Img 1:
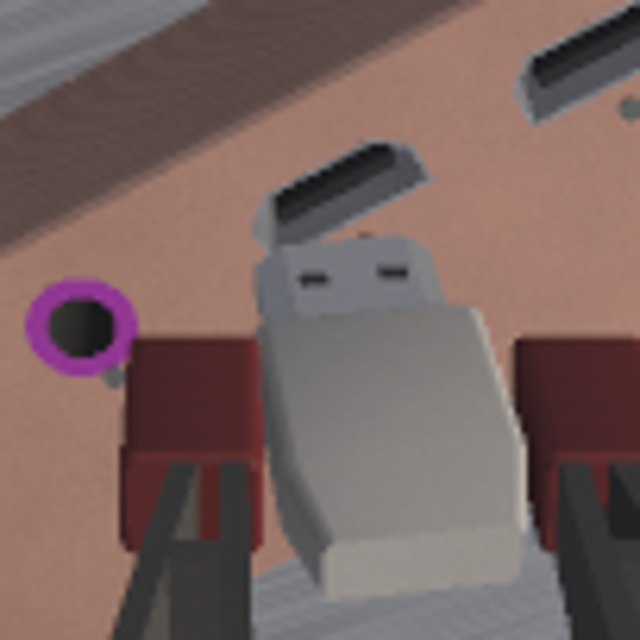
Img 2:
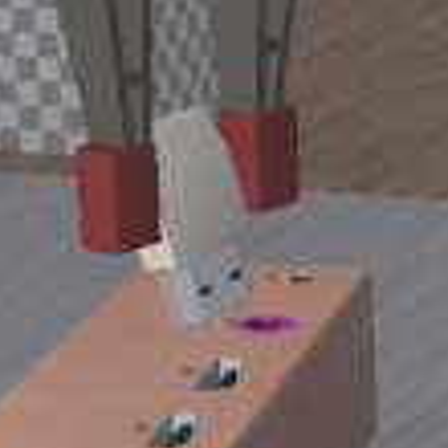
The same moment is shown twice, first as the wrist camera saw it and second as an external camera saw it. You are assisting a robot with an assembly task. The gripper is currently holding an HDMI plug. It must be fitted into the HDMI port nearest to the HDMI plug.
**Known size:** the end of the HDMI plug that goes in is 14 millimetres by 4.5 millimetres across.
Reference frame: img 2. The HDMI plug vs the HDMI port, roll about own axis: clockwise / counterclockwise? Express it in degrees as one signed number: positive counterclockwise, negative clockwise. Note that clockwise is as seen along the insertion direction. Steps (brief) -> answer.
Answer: Across its tip, its midline runs from (184, 328) to (251, 293)
Matched to the HDMI port, that would run from (206, 325) to (231, 296)
So it's rolled about 31° clockwise
Final answer: -31
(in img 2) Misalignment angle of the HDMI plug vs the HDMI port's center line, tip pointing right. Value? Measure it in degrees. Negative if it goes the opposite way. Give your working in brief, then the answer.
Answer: Tip at (218, 310)
20 mm back along its center line: (178, 180)
If it were straight, that would be at (211, 176)
The difference has a component of 33.8 px left
At about 6.99 px/mm, that's 33.8 / 6.99 = 4.8 mm
Its back end leans asin(4.8 / 20) = 14° that way, so its tip points right
Final answer: +14
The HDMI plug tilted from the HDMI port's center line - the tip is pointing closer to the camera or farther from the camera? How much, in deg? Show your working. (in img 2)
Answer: If it were straight, the HDMI plug would be seen about 73° from end-on
It's seen about 77° from end-on
Its back end leans 77 - 73 = 4° farther from the camera, so its tip points closer to the camera
Final answer: Closer, 4°
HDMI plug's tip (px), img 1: (341, 259)
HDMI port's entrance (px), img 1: (335, 194)
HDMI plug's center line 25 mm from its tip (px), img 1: (411, 517)
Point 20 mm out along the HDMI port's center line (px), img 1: (350, 331)
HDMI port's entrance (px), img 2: (223, 374)
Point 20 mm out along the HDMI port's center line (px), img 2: (216, 241)
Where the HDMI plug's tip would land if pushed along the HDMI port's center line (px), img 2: (222, 374)
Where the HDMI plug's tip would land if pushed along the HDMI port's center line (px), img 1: (335, 197)
